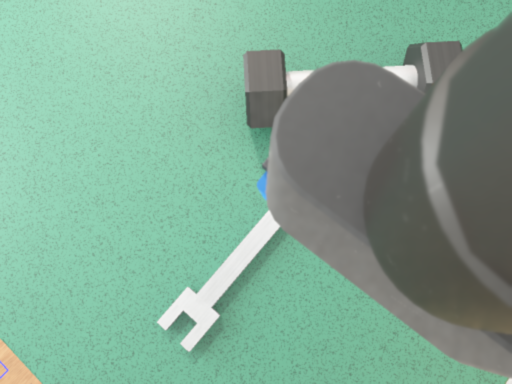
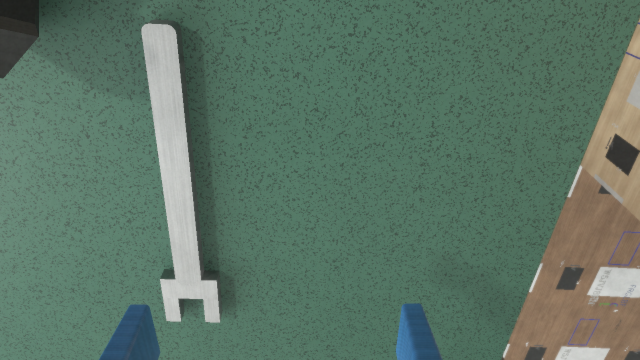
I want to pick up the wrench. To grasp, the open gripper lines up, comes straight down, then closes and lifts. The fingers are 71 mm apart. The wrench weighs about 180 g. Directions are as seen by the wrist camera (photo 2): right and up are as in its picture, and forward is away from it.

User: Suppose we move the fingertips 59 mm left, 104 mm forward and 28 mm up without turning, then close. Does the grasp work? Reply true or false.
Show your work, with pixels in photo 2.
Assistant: Open fingertips: (112, 210) and (251, 210)
Their height above the table: 6 mm
Way in: clear.
The fingers overlap it by 3 mm from their tips.
Width at the pads: 14 mm
Once gripped, the pads press on it head-on.
Weight: about 180 g
Center of mass: (182, 208), 0 mm horizontally from the middle of where it's gripped
The pads can hold that.
Answer: true

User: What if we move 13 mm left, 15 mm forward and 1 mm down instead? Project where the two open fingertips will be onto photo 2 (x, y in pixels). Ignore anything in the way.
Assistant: (130, 318) and (349, 317)

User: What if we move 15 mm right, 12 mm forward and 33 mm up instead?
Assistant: (216, 214) and (439, 214)

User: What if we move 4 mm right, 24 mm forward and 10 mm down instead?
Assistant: (192, 338) and (398, 337)

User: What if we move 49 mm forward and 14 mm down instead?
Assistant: (199, 324) and (377, 323)

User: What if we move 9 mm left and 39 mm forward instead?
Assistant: (169, 296) and (358, 296)

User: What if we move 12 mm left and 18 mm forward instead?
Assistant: (138, 312) and (353, 311)

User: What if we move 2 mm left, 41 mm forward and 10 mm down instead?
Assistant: (189, 323) and (376, 322)

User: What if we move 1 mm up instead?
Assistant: (155, 326) and (398, 325)
